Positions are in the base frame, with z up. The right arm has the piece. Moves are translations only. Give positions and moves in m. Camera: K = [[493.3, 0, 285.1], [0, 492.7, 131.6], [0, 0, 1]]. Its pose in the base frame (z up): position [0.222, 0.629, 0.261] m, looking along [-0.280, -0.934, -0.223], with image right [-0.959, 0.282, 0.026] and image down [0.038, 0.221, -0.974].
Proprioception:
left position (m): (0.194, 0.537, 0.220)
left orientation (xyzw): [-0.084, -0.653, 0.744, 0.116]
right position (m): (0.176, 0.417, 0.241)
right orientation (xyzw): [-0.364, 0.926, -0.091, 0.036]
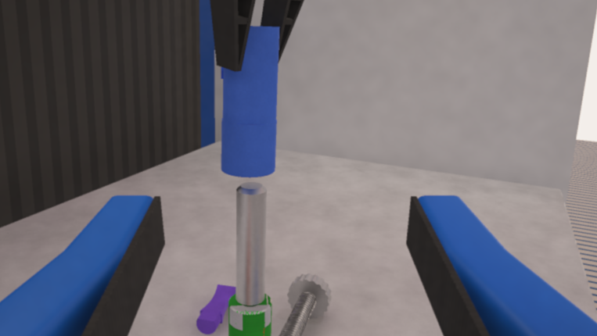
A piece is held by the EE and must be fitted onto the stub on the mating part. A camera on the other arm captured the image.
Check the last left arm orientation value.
[-0.084, -0.653, 0.744, 0.116]
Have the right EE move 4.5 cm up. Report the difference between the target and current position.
(0.000, 0.000, 0.045)
